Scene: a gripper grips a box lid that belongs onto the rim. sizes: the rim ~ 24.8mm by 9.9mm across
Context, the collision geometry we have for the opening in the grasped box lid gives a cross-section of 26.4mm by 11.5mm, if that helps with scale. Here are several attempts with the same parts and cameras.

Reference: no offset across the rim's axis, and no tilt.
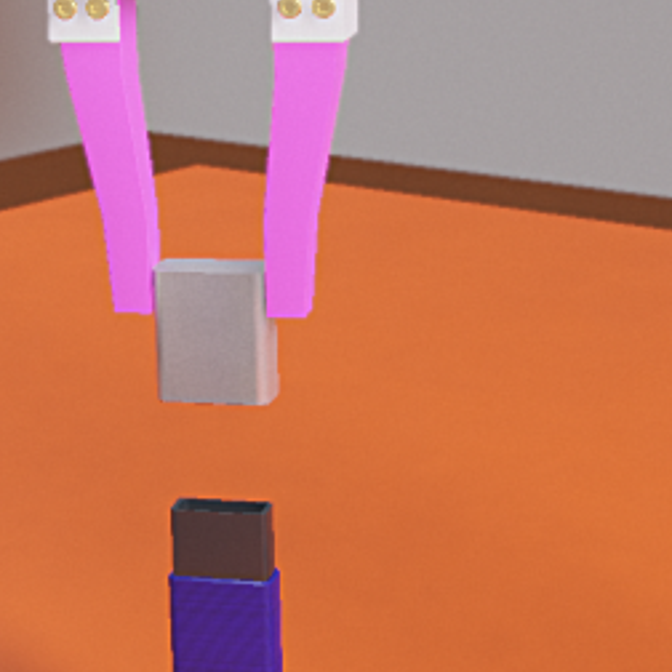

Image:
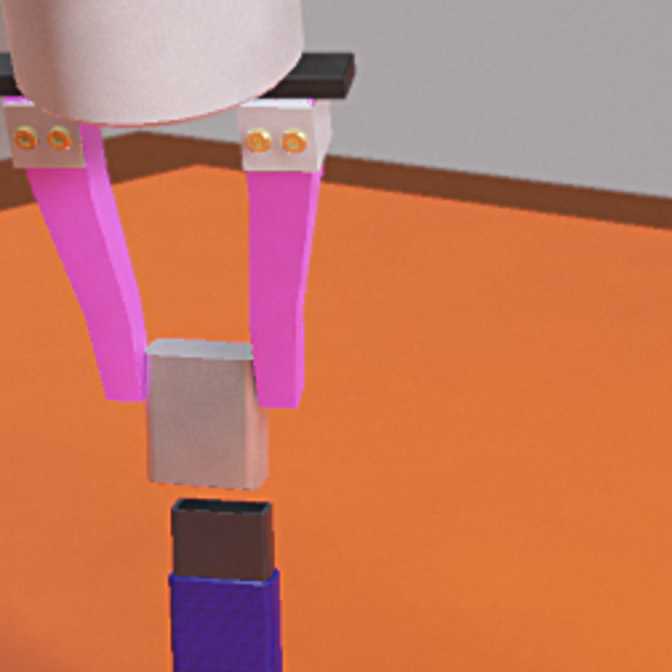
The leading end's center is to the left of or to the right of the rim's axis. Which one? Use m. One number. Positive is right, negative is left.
-0.0032
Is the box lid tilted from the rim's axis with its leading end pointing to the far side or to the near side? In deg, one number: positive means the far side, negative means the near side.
2
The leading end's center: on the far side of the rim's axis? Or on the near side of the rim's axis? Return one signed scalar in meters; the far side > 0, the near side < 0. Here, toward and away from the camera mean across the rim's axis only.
-0.0051
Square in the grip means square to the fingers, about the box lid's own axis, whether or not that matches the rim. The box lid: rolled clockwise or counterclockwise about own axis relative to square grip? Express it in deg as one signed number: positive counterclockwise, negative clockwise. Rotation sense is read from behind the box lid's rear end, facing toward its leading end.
0
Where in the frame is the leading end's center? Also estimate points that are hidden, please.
(207,477)
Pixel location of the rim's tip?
(221,506)
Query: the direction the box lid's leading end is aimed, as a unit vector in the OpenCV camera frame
[0.02, 0.96, 0.26]

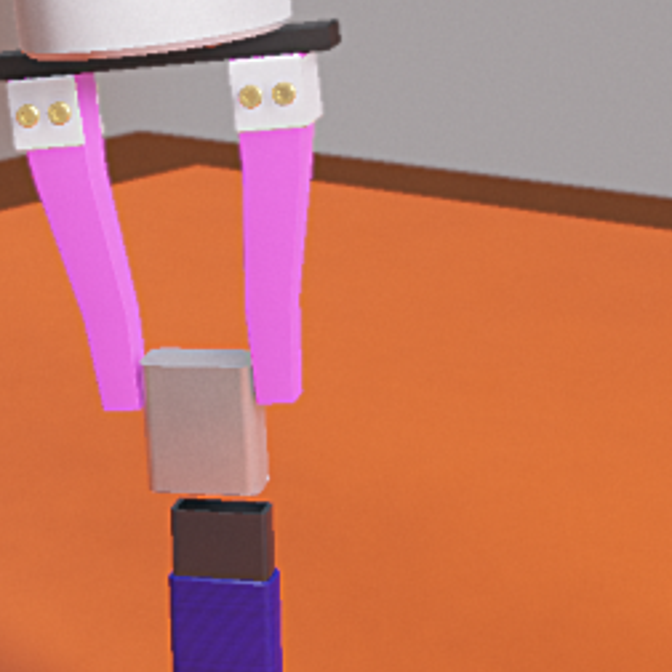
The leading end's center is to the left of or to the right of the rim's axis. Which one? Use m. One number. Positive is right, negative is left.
-0.0031
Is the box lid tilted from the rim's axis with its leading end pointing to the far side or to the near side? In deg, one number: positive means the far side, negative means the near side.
2
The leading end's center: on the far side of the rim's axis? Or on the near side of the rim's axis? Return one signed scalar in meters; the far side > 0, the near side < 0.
-0.0025
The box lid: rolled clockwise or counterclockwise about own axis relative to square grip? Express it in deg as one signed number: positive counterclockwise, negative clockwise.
0
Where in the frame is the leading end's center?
(208,484)
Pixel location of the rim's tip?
(221,506)
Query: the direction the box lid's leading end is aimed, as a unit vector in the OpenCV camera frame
[0.06, 0.96, 0.27]

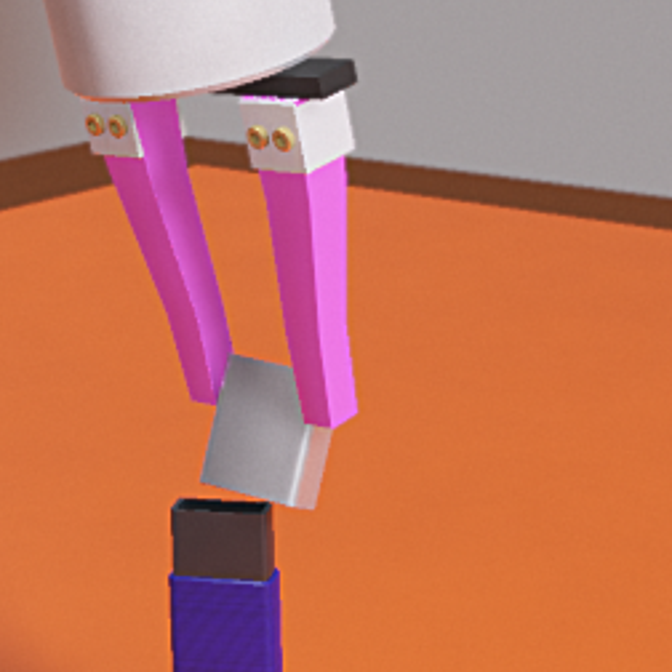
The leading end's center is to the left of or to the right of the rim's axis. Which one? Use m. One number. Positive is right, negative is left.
0.0086
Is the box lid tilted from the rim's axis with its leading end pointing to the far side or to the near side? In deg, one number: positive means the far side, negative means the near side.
-16
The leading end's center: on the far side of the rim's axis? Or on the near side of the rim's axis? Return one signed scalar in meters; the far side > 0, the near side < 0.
-0.0059
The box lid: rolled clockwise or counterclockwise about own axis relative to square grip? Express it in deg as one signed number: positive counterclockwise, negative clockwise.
11
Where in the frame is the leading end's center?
(256,496)
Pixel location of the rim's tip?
(221,506)
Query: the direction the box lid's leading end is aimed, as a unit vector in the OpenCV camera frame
[-0.23, 0.97, -0.03]

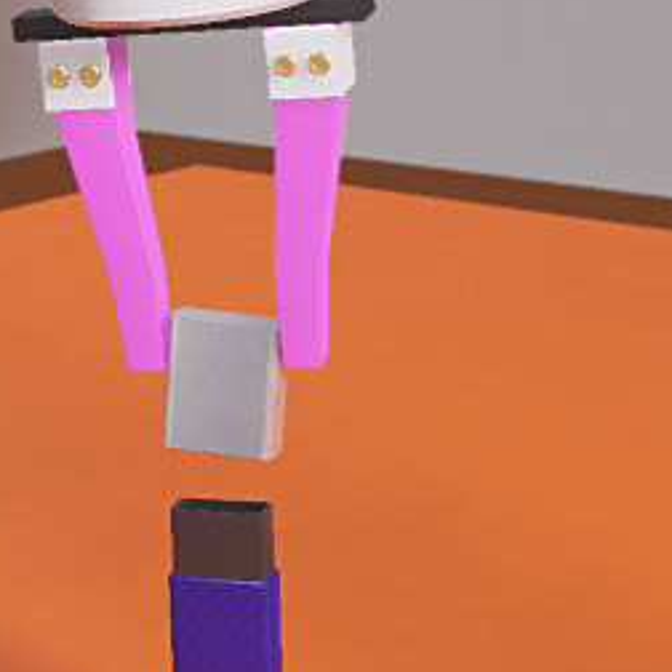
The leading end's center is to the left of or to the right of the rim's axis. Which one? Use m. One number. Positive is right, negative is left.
0.0004
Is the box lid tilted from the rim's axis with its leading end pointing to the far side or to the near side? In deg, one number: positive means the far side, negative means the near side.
-4
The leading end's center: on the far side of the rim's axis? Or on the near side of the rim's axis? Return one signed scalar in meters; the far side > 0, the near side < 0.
0.0020
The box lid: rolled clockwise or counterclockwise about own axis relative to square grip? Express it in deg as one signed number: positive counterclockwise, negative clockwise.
1
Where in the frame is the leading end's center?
(221,448)
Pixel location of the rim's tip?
(221,506)
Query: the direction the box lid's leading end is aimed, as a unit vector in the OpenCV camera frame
[-0.07, 0.98, 0.17]

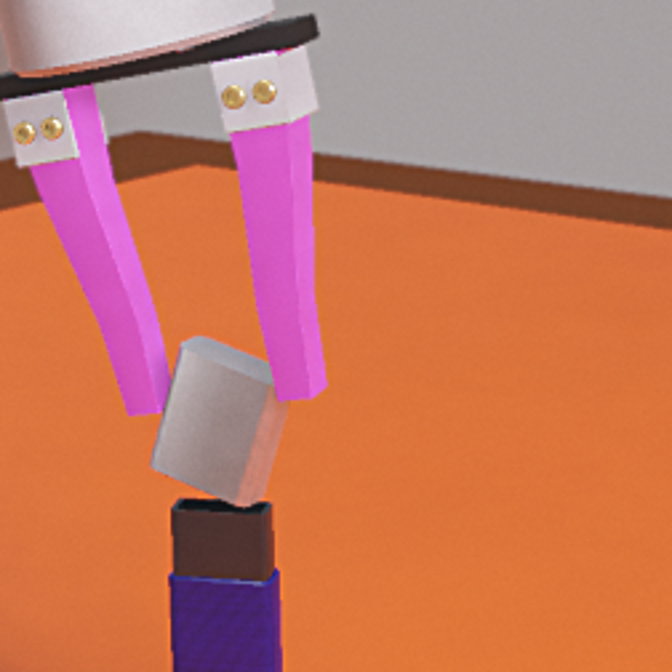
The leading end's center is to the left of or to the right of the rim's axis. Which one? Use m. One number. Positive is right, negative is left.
-0.0038
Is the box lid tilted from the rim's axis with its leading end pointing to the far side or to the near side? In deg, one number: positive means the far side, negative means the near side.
5
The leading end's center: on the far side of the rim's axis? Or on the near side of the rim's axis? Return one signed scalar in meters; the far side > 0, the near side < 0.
0.0027
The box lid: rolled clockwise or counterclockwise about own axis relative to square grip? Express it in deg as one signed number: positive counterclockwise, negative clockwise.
1
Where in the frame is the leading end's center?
(205,480)
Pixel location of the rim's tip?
(221,506)
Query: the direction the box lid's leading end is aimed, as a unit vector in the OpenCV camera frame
[-0.24, 0.92, 0.31]

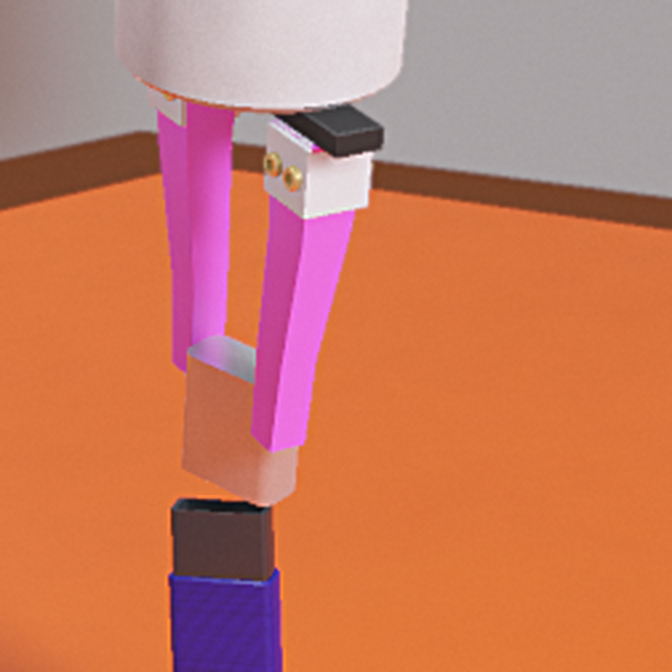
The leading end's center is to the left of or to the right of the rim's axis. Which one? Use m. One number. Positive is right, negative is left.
0.0042
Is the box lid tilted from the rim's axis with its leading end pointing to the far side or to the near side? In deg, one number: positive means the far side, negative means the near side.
14
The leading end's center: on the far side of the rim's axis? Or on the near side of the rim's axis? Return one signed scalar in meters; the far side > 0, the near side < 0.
0.0013
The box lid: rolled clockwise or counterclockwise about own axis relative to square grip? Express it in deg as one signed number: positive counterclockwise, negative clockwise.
21
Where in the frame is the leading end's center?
(237,477)
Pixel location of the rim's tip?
(221,506)
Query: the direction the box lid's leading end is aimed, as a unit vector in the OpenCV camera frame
[-0.04, 0.89, 0.46]

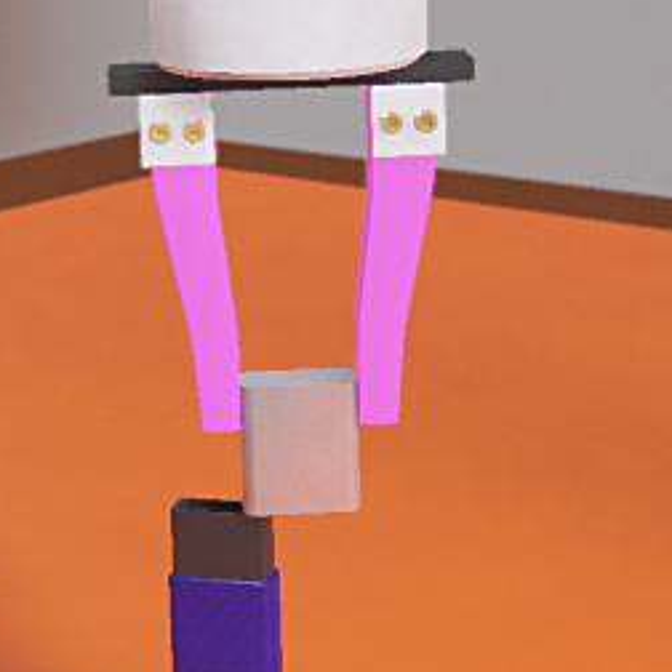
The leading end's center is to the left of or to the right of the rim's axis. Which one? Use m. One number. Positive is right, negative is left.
0.0197
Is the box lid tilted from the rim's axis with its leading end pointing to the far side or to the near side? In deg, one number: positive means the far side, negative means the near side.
0
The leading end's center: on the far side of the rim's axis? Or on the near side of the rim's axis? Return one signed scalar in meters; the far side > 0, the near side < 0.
-0.0016
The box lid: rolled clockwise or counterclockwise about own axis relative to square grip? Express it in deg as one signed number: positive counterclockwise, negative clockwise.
1
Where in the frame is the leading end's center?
(300,505)
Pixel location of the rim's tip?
(221,506)
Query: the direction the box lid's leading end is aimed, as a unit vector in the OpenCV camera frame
[0.04, 0.97, 0.23]
